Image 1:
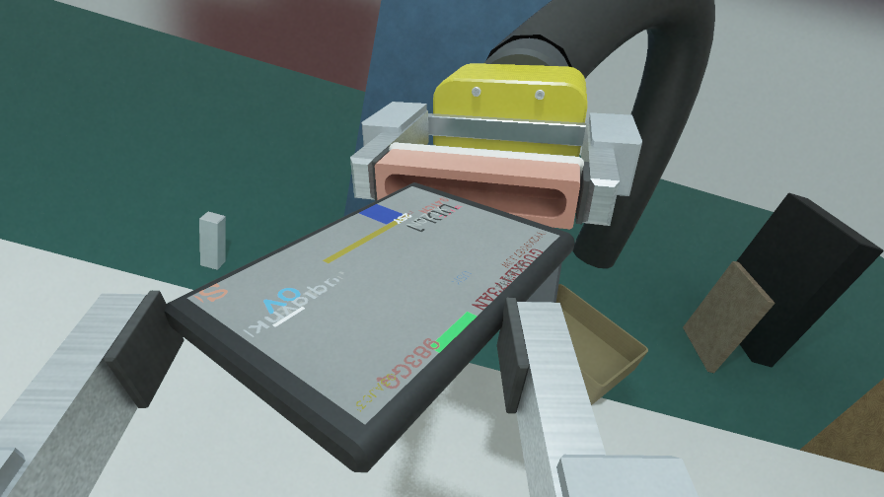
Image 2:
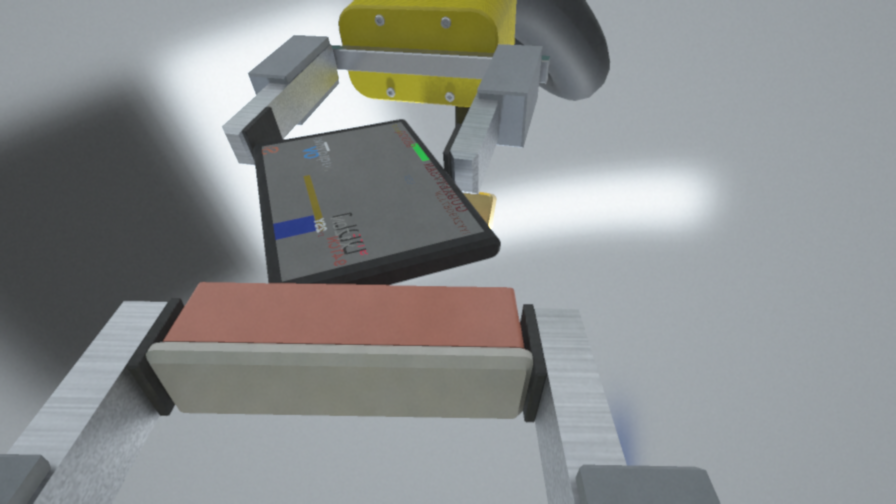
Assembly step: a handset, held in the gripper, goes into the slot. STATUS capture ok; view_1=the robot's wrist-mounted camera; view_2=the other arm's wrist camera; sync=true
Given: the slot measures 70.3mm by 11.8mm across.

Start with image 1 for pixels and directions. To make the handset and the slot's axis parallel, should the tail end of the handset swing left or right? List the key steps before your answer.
Leading end at (485, 213)
50 mm back along its center line: (393, 277)
If it were straight, that would be at (453, 295)
The difference has a component of 63.2 px left
At about 3.7 px/mm, that's 63.2 / 3.7 = 17.1 mm
Its tail end leans asin(17.1 / 50) = 20° that way, so its leading end points right
Answer: right
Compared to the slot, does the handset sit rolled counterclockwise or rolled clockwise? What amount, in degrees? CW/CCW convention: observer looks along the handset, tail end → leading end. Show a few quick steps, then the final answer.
Across its leading end, its midline runs from (415, 190) to (570, 242)
Matched to the slot, that would run from (415, 193) to (571, 239)
So it's rolled about 2° clockwise
Answer: 2° clockwise
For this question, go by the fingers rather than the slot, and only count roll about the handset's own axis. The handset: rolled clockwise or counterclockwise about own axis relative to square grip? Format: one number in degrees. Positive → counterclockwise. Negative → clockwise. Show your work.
Across its leading end, its midline runs from (415, 190) to (570, 242)
Square in the fingers, that would run from (415, 190) to (570, 242)
So it's rolled about 0°
Answer: 0
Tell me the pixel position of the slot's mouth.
(471, 195)
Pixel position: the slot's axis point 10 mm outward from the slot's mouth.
(465, 206)
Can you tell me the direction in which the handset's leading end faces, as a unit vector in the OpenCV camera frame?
[0.59, -0.42, 0.69]
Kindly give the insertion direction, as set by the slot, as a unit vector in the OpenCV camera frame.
[0.26, -0.51, 0.82]
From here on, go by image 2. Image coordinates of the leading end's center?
(394, 276)
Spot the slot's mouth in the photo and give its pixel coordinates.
(359, 311)
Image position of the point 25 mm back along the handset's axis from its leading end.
(373, 228)
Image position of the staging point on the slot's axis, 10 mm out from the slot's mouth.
(365, 285)
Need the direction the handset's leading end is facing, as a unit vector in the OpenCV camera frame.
[0.35, 0.59, -0.73]
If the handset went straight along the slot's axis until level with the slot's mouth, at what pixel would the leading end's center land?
(390, 311)
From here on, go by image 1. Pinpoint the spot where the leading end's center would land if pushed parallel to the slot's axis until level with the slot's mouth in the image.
(491, 198)
